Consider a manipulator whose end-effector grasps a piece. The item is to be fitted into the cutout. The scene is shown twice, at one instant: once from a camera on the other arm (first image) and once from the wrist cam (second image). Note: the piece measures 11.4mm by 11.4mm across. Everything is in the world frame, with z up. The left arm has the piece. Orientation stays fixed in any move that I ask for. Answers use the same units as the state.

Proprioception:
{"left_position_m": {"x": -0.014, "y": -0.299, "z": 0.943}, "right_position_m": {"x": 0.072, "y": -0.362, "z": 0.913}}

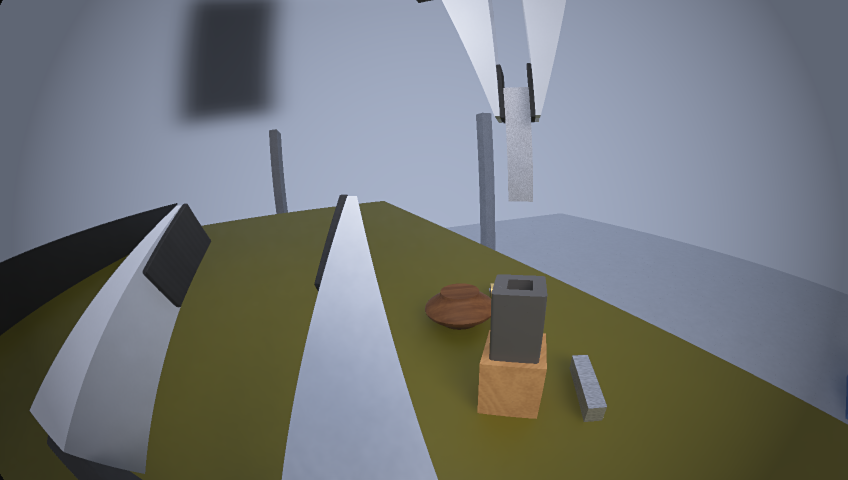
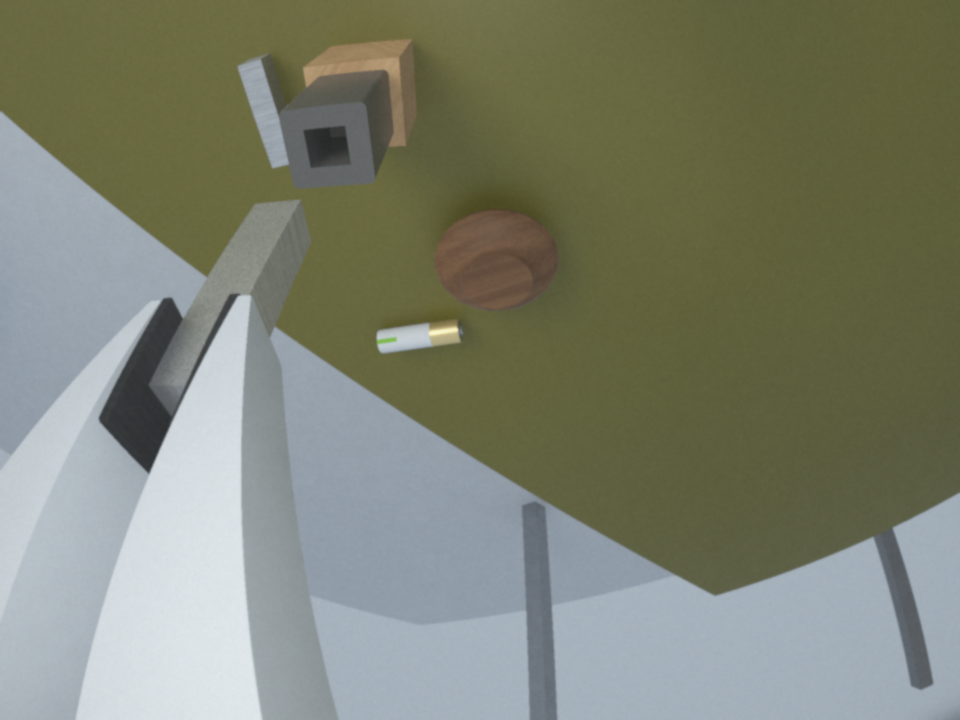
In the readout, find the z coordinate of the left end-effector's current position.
0.943 m
